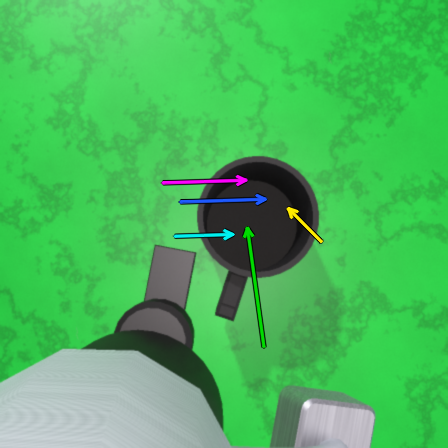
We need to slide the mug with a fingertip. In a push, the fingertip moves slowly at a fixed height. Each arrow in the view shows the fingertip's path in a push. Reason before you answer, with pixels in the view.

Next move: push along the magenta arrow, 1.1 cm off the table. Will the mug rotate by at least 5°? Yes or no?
Center of mass: [251, 231]
Path: [163, 182] to [245, 180]
Looking along the push, its line passes 3.7 cm left of the center of mass.
Pushing on the left turns it clockwise.
Answer: Yes
